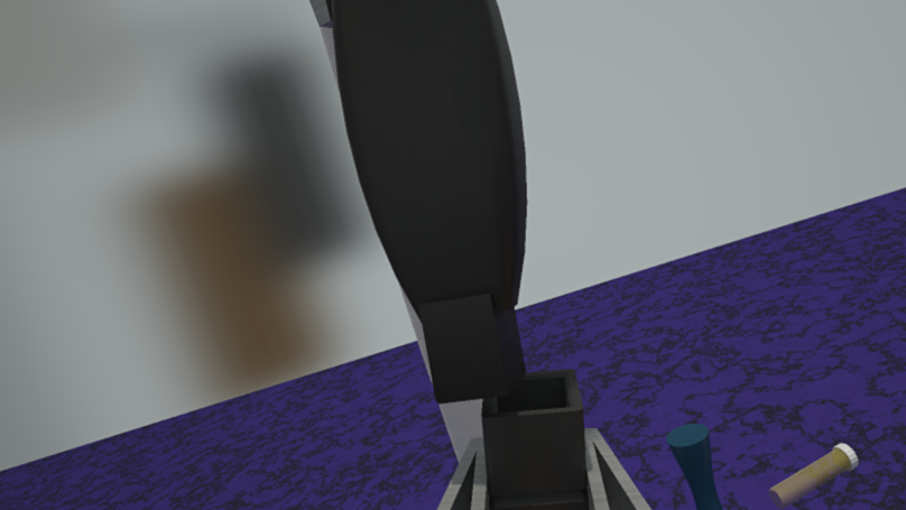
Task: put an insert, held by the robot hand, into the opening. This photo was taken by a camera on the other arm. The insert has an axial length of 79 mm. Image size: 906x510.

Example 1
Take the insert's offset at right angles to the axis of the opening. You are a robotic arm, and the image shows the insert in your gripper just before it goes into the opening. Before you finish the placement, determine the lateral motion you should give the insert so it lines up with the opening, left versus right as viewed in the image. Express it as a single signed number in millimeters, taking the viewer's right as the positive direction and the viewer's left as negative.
+7 mm
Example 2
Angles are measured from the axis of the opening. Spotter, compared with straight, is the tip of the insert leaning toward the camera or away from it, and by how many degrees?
Toward the camera, 11.1°
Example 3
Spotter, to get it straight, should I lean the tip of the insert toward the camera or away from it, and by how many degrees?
Away from the camera, 11.1°
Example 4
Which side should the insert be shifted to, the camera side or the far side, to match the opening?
The far side, 4 mm.
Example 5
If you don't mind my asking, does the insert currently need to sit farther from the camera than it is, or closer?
farther
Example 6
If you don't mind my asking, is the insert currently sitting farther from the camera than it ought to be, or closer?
closer
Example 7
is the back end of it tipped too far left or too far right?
left
